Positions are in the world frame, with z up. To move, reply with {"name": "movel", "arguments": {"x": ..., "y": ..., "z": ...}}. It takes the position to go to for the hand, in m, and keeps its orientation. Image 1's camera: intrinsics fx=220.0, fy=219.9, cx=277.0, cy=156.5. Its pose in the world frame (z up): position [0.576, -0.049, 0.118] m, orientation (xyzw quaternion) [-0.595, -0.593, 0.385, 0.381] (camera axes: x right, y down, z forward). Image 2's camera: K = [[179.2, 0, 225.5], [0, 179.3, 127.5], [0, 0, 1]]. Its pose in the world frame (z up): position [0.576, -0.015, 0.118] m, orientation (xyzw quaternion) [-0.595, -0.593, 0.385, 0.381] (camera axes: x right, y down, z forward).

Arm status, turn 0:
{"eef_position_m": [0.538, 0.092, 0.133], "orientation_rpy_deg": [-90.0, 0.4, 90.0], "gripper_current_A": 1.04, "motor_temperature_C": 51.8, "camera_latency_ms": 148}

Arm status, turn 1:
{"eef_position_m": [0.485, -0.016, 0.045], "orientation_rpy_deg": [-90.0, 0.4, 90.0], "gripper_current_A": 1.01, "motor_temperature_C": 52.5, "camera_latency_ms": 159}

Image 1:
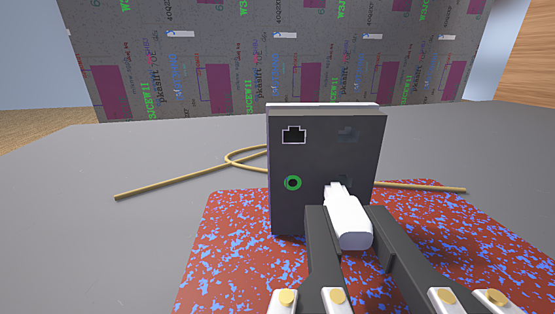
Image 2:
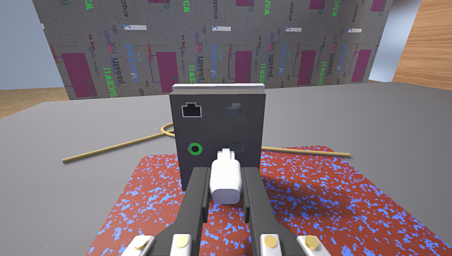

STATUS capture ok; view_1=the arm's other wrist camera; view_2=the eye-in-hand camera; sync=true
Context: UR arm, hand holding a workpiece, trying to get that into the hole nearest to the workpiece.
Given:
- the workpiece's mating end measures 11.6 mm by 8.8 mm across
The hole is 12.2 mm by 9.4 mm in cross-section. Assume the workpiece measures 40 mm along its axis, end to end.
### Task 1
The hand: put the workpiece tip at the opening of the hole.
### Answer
{"name": "movel", "arguments": {"x": 0.476, "y": -0.009, "z": 0.045}}
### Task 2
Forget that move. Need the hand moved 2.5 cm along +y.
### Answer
{"name": "movel", "arguments": {"x": 0.485, "y": 0.009, "z": 0.045}}
